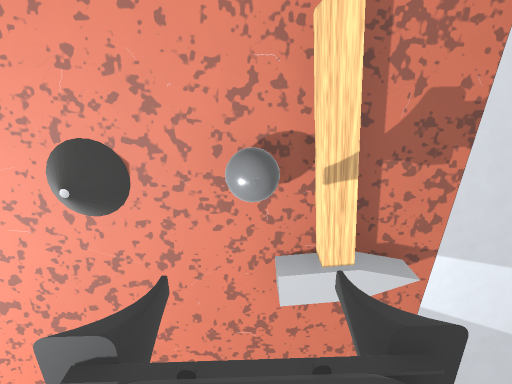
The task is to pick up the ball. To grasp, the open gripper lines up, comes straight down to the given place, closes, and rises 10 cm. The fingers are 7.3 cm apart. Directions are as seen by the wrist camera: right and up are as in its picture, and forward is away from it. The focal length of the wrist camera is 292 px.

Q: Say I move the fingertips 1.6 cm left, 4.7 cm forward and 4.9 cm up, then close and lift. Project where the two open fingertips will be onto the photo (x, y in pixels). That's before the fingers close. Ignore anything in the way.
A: [165, 176] and [287, 173]

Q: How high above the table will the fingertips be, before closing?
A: 3.0 cm

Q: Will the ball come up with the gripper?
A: No
